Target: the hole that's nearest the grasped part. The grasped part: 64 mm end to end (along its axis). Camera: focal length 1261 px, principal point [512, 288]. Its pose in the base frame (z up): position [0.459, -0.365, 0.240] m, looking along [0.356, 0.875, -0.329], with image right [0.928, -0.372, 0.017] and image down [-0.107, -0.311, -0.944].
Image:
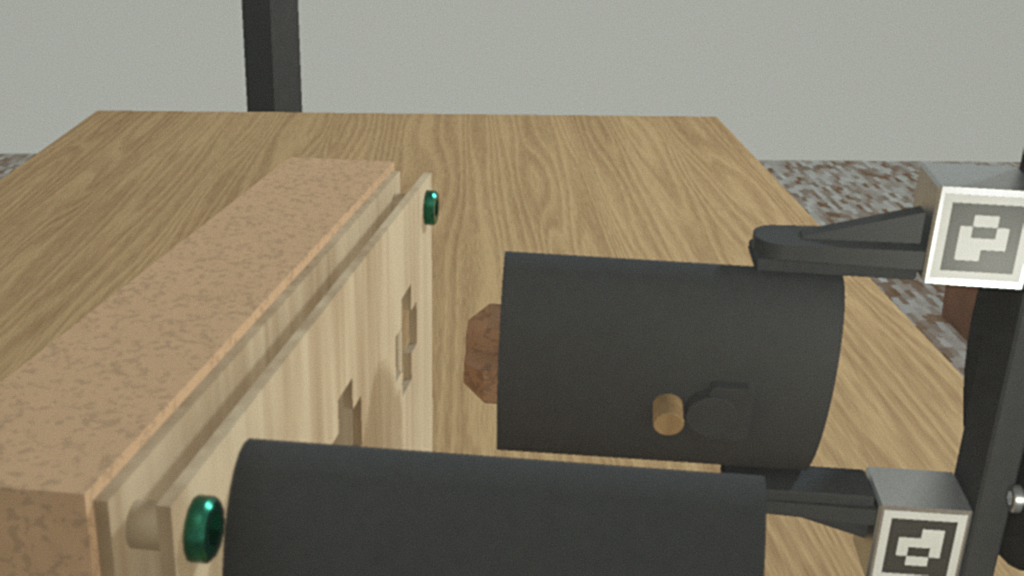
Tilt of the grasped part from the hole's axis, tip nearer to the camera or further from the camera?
Nearer
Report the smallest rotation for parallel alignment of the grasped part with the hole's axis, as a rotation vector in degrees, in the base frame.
[-1, -2, -4]
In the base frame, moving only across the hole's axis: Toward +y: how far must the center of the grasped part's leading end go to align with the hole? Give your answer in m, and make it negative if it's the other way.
0.0012
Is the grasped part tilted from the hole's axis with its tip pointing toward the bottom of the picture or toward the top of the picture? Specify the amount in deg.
0 degrees
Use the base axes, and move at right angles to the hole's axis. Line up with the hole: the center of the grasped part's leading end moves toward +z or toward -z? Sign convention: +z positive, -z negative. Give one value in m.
0.0011
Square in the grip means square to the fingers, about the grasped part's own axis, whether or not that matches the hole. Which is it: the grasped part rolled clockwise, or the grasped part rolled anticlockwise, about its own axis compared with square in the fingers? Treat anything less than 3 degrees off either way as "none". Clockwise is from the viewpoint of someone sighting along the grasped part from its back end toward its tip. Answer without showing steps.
Anticlockwise
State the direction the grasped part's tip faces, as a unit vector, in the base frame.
[-0.91, 0.42, 0.03]
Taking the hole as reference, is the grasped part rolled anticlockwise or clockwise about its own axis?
Anticlockwise
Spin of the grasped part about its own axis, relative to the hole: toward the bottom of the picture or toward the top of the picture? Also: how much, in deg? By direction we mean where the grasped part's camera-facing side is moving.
Down, 19 degrees
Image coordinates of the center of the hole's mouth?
[406, 340]
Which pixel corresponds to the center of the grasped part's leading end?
[466, 352]
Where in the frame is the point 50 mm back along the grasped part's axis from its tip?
[742, 370]
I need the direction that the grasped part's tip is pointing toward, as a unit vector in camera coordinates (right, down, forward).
[-1.00, -0.06, 0.03]
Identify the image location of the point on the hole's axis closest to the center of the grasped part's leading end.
[467, 344]
